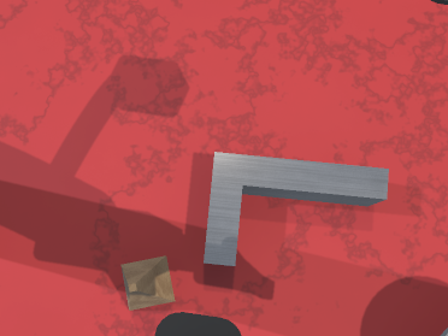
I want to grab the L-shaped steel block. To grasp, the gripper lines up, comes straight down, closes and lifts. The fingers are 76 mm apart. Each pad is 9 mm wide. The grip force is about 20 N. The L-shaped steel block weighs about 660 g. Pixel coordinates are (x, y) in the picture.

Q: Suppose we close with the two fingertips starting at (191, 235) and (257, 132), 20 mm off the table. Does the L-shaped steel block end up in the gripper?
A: No
